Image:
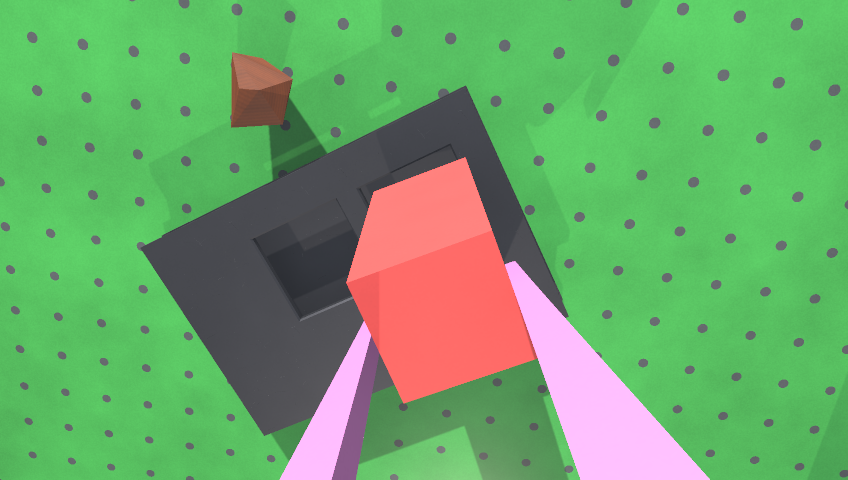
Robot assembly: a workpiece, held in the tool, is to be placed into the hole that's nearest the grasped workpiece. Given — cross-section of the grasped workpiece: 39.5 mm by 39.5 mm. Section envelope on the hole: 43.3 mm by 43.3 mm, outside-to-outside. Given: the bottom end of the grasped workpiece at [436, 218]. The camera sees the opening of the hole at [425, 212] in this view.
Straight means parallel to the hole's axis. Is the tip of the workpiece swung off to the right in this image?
No.
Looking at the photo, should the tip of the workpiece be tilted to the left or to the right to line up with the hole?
To the right.
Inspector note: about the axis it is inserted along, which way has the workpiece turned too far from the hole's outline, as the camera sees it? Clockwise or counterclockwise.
clockwise
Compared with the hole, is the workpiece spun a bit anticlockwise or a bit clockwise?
clockwise
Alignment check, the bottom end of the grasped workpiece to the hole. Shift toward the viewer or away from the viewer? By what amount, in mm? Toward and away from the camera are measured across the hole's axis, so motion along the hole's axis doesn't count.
1.9 mm away
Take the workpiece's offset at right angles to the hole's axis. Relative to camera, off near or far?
Near
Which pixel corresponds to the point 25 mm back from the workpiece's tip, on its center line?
[438, 239]
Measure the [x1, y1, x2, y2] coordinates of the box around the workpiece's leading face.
[373, 157, 496, 275]
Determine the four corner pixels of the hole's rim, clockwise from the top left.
[358, 189], [449, 145], [492, 236], [403, 274]
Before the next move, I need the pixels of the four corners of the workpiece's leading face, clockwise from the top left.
[373, 191], [465, 157], [496, 243], [409, 275]
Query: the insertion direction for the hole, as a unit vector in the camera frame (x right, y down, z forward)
[0.07, -0.31, 0.95]
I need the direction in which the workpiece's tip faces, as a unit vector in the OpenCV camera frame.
[-0.03, -0.34, 0.94]
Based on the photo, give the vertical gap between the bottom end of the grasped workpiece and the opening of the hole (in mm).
9.7
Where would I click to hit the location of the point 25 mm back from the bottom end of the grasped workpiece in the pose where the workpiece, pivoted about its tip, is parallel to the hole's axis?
[431, 236]
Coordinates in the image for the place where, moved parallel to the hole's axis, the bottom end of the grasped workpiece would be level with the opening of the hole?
[438, 212]
